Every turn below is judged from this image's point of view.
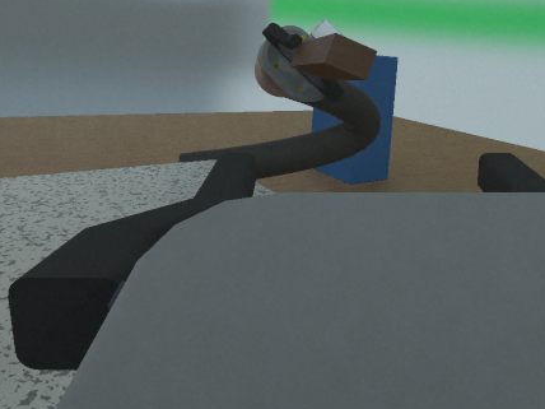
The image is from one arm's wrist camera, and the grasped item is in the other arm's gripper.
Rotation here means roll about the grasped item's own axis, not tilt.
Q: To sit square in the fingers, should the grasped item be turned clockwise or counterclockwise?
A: clockwise
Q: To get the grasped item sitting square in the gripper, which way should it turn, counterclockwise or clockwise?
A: clockwise
